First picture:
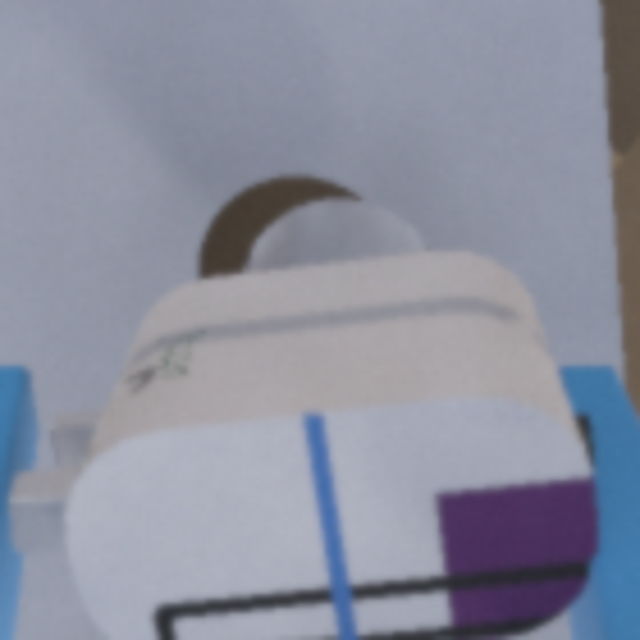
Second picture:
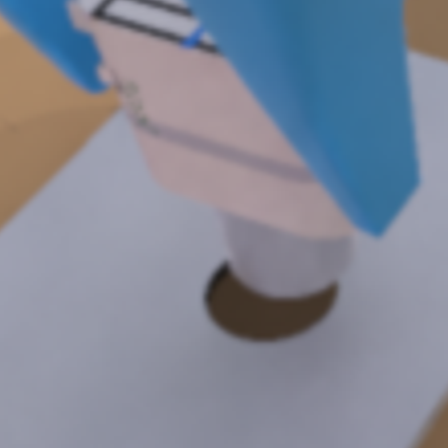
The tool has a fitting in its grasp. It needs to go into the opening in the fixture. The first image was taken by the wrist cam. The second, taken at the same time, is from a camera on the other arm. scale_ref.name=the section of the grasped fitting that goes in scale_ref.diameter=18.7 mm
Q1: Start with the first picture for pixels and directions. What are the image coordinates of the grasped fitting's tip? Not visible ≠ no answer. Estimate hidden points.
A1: [339, 285]
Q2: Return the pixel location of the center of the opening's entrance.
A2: [296, 269]
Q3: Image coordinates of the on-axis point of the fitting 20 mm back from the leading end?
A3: [336, 379]
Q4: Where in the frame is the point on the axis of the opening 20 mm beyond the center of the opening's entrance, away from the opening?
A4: [296, 353]
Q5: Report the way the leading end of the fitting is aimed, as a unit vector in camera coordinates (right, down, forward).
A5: [0.04, -0.50, 0.87]
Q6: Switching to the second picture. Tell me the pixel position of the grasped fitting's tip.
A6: [294, 251]
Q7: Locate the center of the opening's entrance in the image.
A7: [271, 290]
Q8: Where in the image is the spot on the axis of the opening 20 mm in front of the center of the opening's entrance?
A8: [252, 196]
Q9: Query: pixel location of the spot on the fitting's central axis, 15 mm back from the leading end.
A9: [277, 177]
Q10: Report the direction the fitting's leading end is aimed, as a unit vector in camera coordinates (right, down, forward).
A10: [0.04, 0.68, 0.73]
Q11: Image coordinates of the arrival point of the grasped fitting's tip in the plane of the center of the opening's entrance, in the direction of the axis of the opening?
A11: [302, 293]
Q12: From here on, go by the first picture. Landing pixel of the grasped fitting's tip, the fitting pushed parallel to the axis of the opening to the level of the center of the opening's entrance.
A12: [337, 249]
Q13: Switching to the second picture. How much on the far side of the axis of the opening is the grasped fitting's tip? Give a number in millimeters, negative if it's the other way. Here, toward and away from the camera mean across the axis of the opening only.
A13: -2
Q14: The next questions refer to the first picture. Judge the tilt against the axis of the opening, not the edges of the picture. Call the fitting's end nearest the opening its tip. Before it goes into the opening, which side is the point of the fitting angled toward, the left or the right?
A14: It's angled toward the right.
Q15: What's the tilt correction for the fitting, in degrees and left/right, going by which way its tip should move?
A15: 2° left
